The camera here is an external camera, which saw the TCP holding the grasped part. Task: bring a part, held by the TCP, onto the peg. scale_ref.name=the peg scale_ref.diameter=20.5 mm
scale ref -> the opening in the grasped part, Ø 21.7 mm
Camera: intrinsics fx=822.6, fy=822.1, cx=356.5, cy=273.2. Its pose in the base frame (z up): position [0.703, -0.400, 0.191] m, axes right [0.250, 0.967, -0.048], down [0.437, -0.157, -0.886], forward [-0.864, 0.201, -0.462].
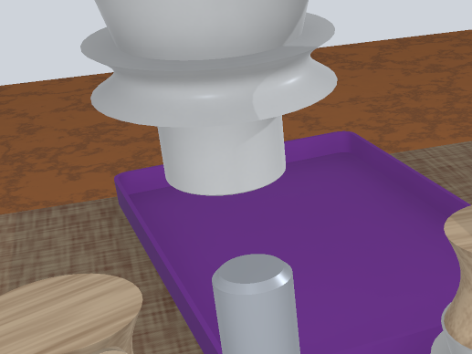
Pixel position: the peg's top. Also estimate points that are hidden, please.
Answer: (251, 268)
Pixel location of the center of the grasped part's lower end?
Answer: (226, 171)
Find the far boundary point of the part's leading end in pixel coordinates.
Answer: (224, 149)
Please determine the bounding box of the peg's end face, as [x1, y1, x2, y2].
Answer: [218, 253, 283, 283]
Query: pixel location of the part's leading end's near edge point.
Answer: (228, 195)
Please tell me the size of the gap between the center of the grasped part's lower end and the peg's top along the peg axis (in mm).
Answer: 25.8 mm
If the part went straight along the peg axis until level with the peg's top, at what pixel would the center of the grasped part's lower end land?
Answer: (238, 266)
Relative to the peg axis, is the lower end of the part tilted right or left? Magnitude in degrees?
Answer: Left, 1 deg
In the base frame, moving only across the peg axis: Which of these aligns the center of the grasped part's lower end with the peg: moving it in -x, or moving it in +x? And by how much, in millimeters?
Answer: +x, 2.1 mm
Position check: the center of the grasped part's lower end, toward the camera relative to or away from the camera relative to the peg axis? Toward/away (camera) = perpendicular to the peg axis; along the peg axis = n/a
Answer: Away
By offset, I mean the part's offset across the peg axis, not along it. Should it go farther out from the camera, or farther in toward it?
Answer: Farther in toward the camera, 1.9 mm.
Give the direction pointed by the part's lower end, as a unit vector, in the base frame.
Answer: [-0.05, -0.01, -1.00]
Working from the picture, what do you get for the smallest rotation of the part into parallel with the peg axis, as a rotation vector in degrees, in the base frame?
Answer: [0, -3, 0]
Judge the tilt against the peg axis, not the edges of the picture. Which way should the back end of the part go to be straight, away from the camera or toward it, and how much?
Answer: Away from the camera, 3 degrees.
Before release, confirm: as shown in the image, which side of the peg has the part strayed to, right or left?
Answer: Left
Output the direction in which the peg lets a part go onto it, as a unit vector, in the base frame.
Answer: [0.00, 0.00, -1.00]
